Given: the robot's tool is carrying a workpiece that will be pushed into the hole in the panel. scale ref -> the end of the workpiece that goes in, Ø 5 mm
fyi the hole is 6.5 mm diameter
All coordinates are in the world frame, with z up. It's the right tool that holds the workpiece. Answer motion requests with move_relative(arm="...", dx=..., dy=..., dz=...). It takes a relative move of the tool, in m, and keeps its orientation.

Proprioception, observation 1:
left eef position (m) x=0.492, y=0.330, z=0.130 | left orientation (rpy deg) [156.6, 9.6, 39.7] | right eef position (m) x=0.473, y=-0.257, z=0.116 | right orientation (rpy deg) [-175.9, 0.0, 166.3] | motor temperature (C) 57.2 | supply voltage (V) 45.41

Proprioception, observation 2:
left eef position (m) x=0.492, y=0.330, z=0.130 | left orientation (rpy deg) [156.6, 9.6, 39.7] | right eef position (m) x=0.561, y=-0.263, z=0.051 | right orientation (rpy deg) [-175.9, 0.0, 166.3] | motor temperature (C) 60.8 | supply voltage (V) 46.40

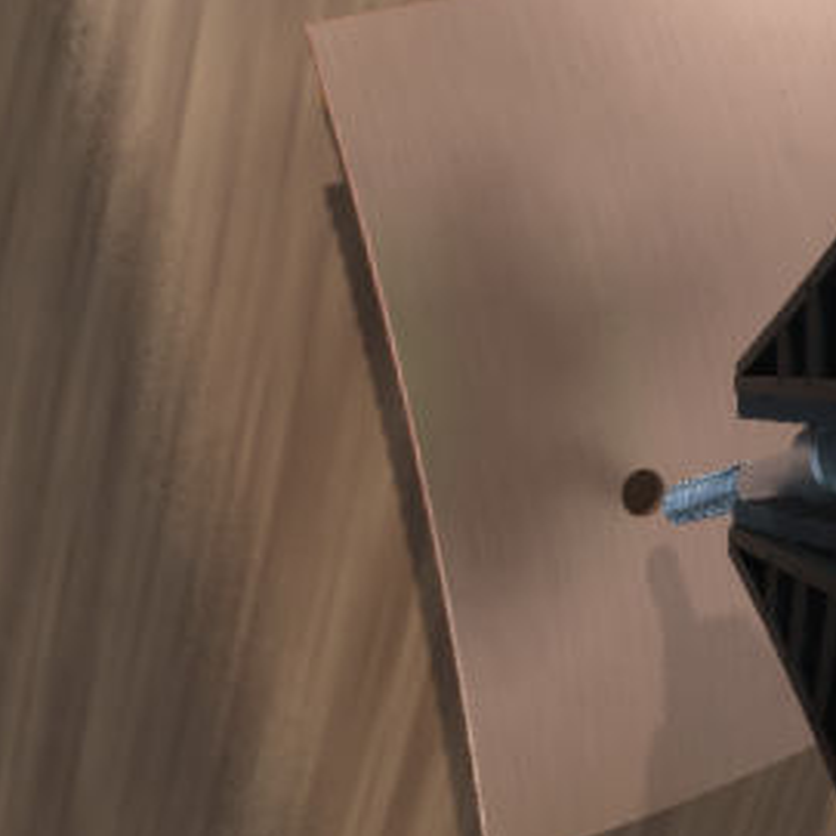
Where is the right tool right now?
x=0.561, y=-0.263, z=0.051

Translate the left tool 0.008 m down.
move_relative(arm="left", dx=0.000, dy=0.000, dz=-0.008)

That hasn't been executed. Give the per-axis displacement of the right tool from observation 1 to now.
x=0.088, y=-0.006, z=-0.065
